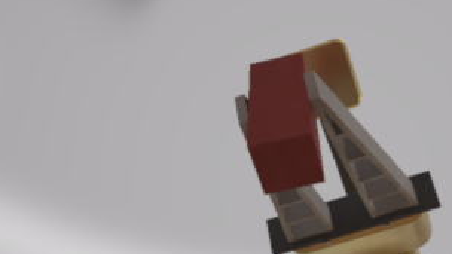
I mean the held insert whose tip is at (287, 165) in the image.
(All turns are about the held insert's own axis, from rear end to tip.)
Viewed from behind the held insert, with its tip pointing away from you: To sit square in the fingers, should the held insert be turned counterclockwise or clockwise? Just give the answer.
clockwise
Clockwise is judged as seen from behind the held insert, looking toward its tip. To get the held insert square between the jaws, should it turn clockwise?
yes
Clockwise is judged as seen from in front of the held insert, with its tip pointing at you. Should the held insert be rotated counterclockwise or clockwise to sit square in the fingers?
counterclockwise
